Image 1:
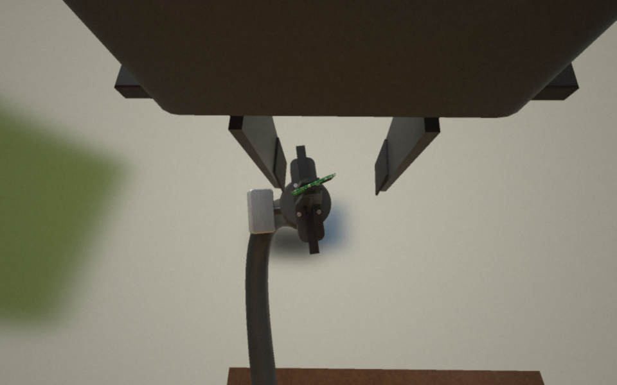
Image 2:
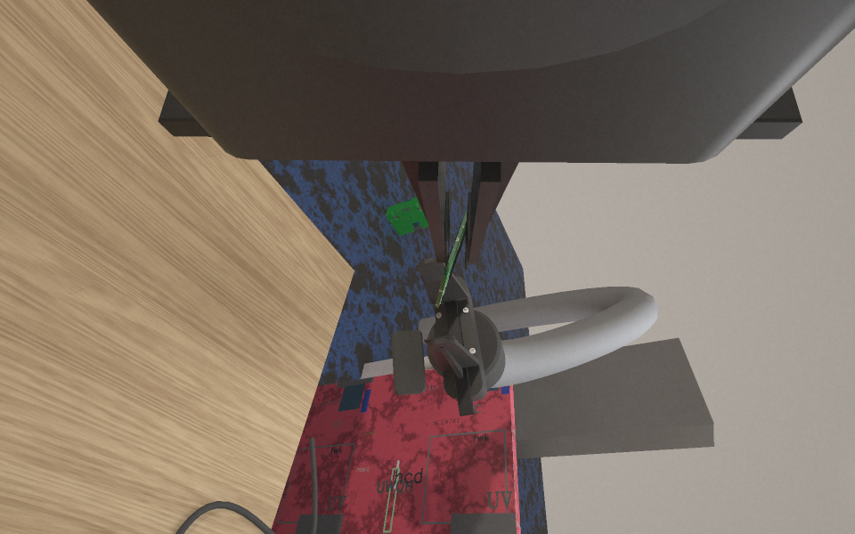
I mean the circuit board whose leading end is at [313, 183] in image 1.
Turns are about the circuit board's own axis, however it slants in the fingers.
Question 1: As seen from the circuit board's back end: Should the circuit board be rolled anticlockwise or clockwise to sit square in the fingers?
anticlockwise
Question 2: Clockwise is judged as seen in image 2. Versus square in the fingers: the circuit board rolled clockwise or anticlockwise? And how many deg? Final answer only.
16.1 degrees clockwise
